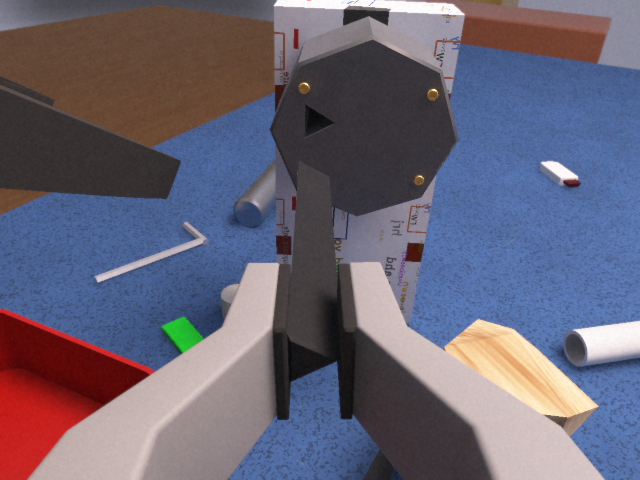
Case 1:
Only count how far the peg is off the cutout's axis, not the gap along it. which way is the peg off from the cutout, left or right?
right
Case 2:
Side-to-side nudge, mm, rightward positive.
-0.6 mm
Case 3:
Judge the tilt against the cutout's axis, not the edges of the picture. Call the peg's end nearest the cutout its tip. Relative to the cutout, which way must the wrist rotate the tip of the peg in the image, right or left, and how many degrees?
Right, 2 degrees
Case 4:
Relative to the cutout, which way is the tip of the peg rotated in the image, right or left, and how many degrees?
Left, 2 degrees
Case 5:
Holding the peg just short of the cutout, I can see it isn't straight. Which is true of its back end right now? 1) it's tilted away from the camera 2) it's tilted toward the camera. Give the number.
2
